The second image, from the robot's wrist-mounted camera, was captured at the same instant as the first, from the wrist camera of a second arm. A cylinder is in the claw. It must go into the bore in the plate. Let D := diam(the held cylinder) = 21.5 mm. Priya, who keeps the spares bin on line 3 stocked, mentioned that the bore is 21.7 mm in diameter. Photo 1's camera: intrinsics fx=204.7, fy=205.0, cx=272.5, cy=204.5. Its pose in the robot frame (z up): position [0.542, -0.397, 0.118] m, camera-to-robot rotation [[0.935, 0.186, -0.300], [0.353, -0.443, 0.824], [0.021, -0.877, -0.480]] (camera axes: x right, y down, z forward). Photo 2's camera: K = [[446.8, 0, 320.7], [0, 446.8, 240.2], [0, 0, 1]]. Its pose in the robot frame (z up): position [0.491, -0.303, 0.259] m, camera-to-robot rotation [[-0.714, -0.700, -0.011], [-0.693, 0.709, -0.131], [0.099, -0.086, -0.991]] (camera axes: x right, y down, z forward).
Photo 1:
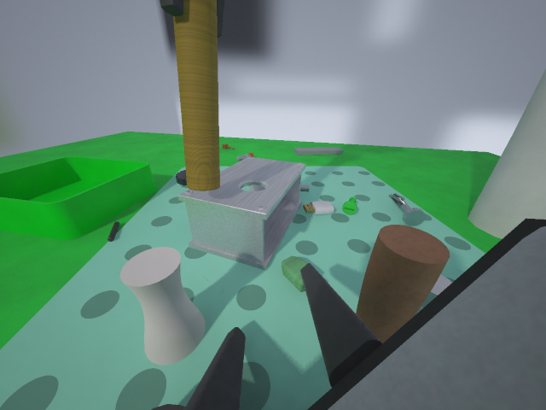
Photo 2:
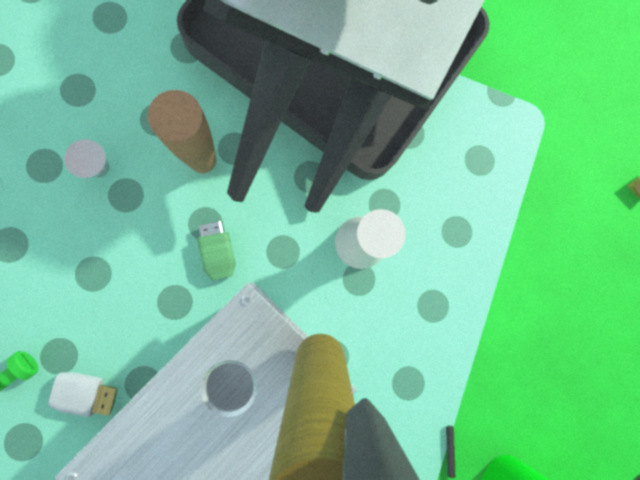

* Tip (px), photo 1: (204, 186)
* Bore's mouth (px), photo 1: (253, 185)
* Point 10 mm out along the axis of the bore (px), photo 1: (253, 173)
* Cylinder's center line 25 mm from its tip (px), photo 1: (202, 148)
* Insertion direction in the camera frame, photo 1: [-0.02, 0.88, 0.48]
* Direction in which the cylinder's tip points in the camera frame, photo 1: [-0.08, 0.93, 0.37]
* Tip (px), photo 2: (320, 357)
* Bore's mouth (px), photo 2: (229, 388)
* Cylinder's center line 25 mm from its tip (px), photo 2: (320, 375)
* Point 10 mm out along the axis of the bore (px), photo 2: (226, 393)
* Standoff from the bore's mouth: 11.2 mm
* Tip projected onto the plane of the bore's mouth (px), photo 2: (318, 353)
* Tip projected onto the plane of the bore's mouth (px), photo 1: (206, 200)

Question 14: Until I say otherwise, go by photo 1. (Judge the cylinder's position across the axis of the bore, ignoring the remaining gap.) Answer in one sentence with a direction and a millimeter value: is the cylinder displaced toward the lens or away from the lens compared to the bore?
It is displaced 22.3 mm toward the lens.

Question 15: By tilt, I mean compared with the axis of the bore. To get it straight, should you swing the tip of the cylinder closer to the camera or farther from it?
farther

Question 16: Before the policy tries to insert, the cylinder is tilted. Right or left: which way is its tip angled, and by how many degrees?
Left, 5 degrees

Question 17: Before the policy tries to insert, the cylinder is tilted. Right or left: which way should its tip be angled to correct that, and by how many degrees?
Right, 5 degrees

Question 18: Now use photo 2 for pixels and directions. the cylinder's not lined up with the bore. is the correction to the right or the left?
to the left

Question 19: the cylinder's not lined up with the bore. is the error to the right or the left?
to the right

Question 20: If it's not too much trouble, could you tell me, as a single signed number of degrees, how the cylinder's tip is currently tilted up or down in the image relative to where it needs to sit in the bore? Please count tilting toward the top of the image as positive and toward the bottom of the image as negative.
+5°

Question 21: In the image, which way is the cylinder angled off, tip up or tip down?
Tip up
